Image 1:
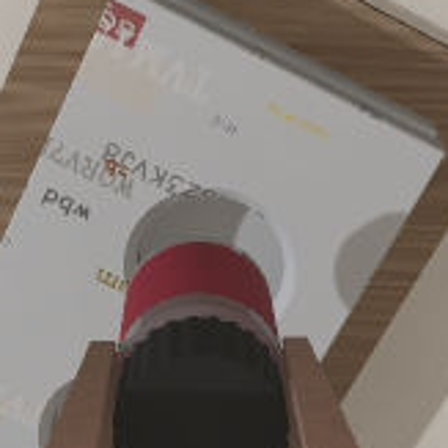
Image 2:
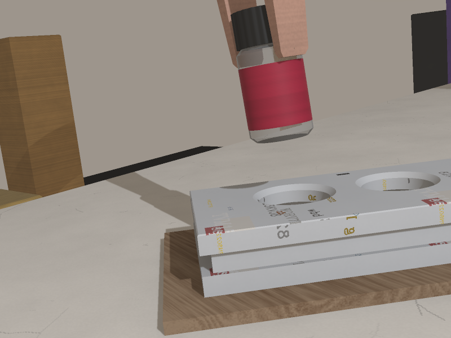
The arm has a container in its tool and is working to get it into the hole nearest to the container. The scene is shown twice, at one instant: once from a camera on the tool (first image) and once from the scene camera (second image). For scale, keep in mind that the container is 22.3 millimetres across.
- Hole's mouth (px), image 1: (209, 270)
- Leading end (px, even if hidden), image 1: (198, 300)
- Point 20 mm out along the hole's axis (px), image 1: (200, 317)
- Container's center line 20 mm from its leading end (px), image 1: (199, 353)
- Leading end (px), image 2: (282, 138)
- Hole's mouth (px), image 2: (294, 193)
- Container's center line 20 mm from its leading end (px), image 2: (273, 81)
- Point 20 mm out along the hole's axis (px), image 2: (289, 138)
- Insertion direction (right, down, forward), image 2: [0.10, 0.97, 0.20]
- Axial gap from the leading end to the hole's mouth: 20.7 mm
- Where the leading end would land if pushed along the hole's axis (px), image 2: (287, 195)
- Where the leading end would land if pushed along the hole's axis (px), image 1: (208, 253)
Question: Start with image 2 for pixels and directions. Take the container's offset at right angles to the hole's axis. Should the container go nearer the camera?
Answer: No
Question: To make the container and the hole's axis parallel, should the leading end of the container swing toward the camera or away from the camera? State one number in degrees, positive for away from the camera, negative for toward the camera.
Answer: 3
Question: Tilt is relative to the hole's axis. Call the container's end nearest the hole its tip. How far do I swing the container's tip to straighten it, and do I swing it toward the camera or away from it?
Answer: 3°, away from the camera
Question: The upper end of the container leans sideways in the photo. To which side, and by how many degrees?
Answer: Left, 4°
